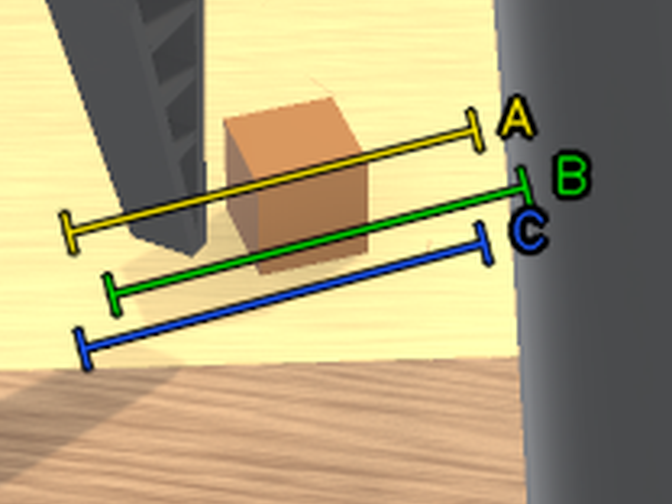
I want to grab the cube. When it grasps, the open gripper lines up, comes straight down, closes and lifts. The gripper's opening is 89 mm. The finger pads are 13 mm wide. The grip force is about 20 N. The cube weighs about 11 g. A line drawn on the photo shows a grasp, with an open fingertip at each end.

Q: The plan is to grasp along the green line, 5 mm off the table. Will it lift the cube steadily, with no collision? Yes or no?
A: Yes
